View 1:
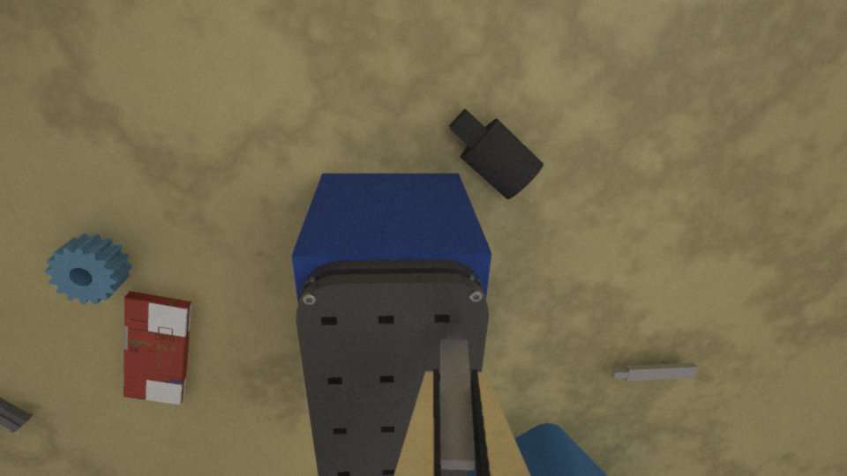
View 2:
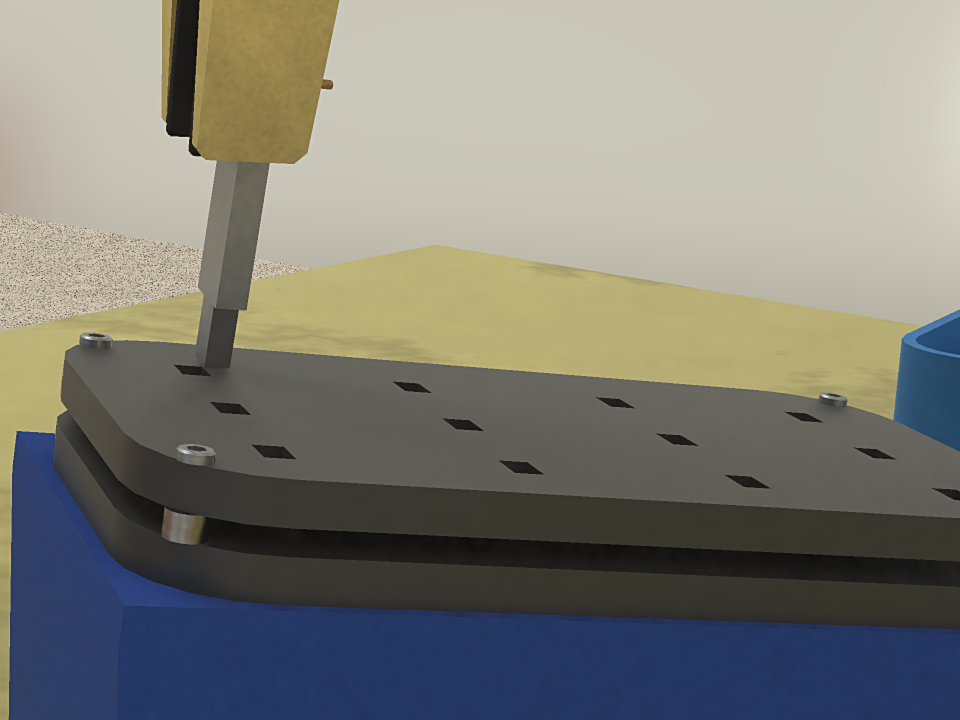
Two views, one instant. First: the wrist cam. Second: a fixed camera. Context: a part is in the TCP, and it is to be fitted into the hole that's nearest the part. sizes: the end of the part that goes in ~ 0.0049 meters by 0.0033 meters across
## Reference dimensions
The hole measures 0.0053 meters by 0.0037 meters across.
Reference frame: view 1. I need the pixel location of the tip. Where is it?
(453, 326)

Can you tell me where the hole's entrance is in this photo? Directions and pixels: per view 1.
(442, 318)

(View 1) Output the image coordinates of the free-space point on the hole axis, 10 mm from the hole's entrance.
(445, 339)

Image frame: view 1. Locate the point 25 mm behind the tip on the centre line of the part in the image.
(455, 382)

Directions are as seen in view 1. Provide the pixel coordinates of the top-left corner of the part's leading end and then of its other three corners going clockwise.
(446, 323), (460, 323), (460, 330), (446, 330)

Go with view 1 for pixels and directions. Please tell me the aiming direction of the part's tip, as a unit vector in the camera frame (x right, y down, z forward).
[0.03, -0.52, 0.85]

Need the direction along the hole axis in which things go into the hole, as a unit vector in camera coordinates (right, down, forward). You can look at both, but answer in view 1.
[-0.06, -0.53, 0.85]

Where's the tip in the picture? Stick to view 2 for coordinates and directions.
(212, 362)

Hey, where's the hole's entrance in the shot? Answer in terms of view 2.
(192, 370)

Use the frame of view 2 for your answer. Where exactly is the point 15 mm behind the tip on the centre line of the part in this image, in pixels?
(229, 248)

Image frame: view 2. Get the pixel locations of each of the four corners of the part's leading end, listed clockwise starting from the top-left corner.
(194, 355), (219, 356), (229, 369), (204, 367)

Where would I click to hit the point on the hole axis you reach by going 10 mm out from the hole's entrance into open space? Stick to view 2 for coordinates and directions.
(202, 291)

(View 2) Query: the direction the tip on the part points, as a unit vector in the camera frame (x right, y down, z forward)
[-0.18, 0.95, 0.27]

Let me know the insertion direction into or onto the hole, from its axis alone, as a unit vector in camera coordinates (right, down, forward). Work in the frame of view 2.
[-0.15, 0.97, 0.18]

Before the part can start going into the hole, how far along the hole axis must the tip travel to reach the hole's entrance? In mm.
0 mm

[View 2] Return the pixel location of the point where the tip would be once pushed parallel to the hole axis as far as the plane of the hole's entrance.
(211, 365)

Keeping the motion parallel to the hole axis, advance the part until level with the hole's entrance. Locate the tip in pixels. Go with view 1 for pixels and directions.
(453, 326)

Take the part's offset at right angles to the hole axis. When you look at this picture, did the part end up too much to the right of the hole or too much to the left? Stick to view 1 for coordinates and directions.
right

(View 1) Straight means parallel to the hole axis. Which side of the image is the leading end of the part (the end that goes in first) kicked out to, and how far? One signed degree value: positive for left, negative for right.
-5.5°

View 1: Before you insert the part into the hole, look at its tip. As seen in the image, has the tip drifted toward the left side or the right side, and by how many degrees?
The right side, 5.5 degrees

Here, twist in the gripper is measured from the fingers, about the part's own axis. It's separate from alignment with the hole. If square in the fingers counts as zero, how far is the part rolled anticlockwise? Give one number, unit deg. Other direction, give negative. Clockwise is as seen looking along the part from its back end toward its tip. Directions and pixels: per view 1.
-0.1

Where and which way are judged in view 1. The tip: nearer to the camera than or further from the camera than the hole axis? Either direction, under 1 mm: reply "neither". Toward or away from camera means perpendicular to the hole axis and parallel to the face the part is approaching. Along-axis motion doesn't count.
Further

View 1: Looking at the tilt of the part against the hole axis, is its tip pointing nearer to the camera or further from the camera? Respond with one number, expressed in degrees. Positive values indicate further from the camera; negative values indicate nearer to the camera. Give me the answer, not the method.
1.5
